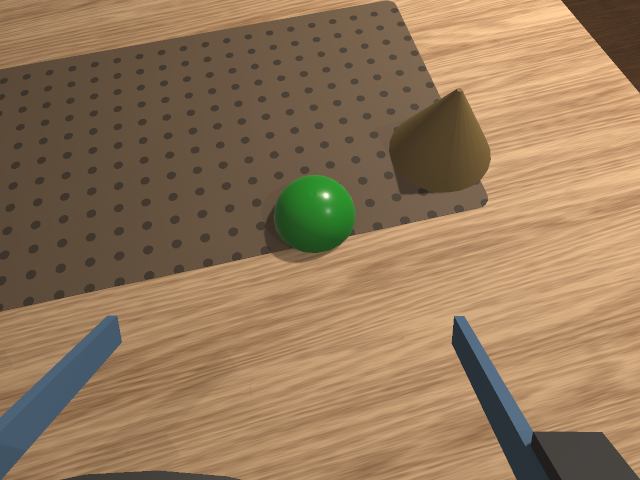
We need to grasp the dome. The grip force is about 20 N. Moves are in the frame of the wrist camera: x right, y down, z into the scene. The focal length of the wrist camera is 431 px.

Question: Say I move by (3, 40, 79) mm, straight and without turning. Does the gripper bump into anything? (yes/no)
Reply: no
